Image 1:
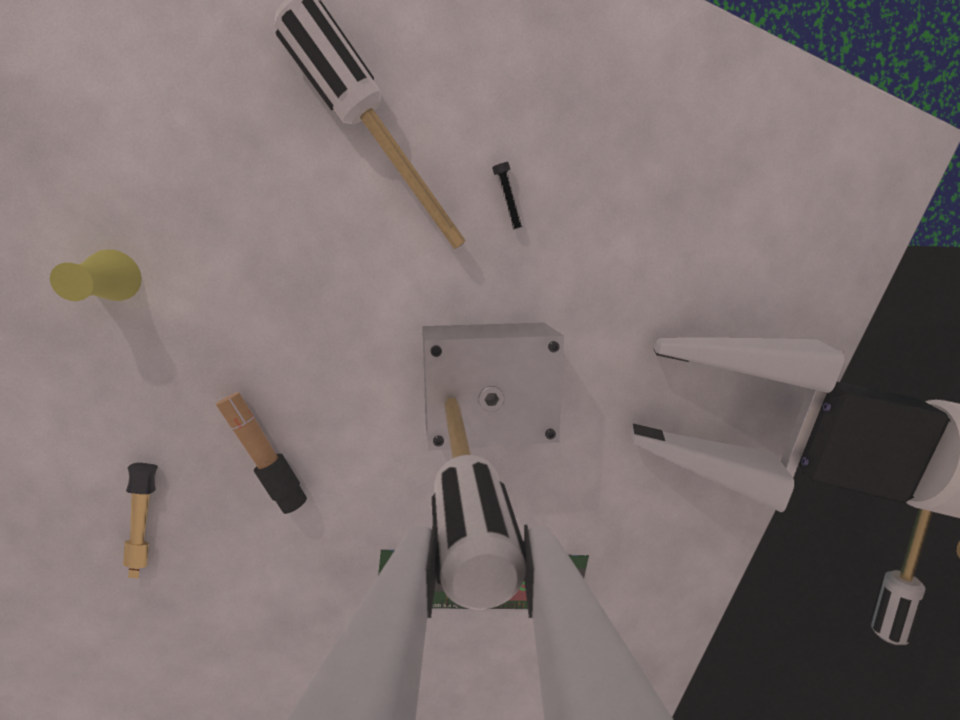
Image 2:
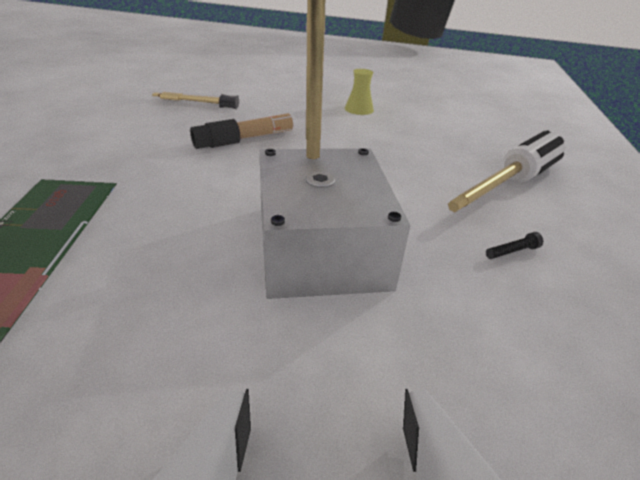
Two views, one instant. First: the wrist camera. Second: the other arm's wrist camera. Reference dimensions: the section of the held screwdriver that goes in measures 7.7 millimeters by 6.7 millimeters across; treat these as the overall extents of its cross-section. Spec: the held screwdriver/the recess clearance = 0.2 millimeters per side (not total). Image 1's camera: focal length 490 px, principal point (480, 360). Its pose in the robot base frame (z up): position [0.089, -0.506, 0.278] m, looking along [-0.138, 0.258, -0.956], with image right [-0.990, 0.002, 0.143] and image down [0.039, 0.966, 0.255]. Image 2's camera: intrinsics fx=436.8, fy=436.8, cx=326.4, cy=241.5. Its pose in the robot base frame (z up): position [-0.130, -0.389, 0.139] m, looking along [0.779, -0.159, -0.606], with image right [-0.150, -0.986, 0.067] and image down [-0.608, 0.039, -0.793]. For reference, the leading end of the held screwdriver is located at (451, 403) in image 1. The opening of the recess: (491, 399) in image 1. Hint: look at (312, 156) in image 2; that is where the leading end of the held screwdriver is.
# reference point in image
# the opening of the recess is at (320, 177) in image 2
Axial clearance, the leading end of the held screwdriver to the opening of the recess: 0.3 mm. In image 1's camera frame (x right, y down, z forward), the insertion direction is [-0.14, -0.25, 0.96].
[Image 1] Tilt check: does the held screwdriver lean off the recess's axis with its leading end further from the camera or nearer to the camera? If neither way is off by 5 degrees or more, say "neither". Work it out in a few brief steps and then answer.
If it were straight, the held screwdriver would be seen about 20° from end-on
It's seen about 22° from end-on
Its rear end leans 22 - 20 = 2° further from the camera, so its leading end points nearer to the camera
Answer: neither
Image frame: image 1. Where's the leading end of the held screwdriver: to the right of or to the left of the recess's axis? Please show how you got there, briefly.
Leading end at (451, 403), recess at (491, 399)
Gap along the axis ≈ 0.3 mm
Pushed straight in, it lands at (451, 403)
Its miss has a component of 39.0 px to the left
Scale that way ≈ 1.93 px/mm
Offset = 39.0 / 1.93 = 20.2 mm
Answer: Left
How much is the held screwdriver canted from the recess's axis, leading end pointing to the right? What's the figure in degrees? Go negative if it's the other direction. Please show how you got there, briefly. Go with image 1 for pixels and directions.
Leading end at (451, 403)
50 mm back along its center line: (459, 446)
If it were straight, that would be at (462, 444)
The difference has a component of 3.2 px to the left
At about 2.4 px/mm, that's 3.2 / 2.4 = 1.3 mm
Its rear end leans asin(1.3 / 50) = 1° that way, so its leading end points to the right
Answer: 1
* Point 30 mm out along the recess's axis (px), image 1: (502, 421)
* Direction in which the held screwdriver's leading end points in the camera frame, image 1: [-0.12, -0.28, 0.95]
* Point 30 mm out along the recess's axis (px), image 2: (324, 115)
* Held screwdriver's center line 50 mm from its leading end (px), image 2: (315, 51)
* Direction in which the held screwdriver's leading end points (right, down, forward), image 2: [-0.04, 0.80, 0.59]
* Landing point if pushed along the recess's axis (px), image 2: (312, 157)
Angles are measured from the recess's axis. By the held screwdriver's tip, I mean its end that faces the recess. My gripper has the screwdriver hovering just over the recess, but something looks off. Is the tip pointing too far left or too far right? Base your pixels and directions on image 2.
Too far right.
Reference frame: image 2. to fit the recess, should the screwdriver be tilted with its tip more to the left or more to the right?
left
